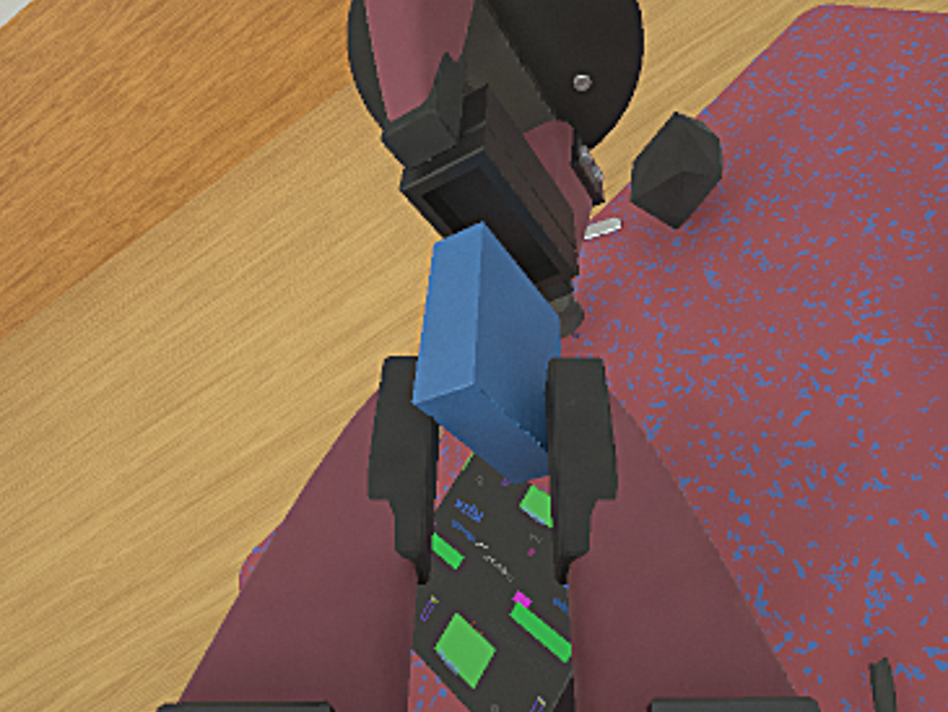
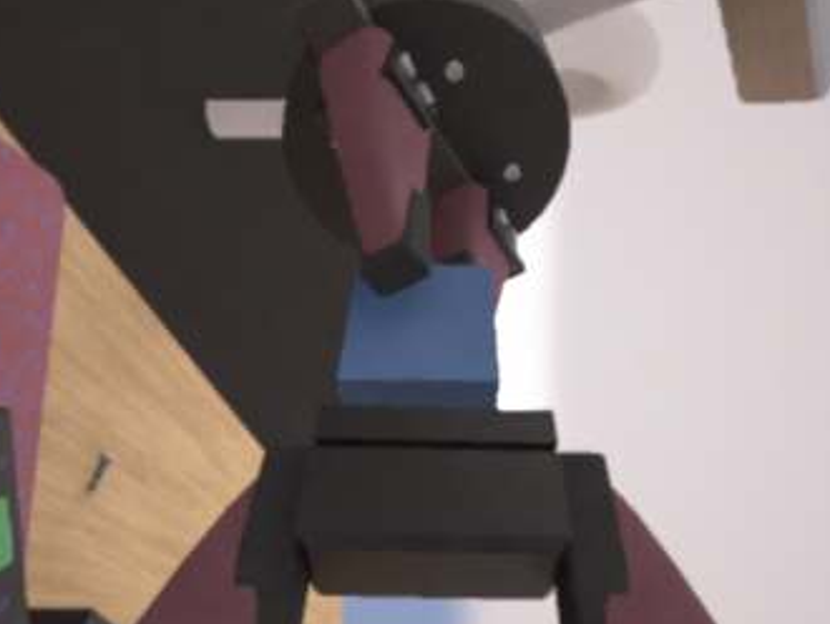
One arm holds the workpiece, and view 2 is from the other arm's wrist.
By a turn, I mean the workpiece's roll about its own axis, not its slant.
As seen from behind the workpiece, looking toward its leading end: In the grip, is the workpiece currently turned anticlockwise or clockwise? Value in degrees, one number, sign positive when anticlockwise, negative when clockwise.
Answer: 31
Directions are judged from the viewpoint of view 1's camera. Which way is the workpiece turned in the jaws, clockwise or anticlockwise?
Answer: anticlockwise
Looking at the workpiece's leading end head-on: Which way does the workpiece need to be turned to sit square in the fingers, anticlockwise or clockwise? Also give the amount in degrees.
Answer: anticlockwise, 31 degrees
